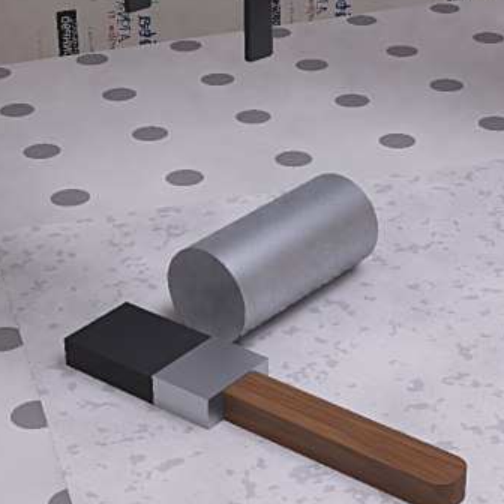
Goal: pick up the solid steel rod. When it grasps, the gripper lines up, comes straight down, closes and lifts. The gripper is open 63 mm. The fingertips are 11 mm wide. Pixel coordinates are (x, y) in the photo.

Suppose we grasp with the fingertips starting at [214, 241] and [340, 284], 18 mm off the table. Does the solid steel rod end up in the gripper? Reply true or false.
true
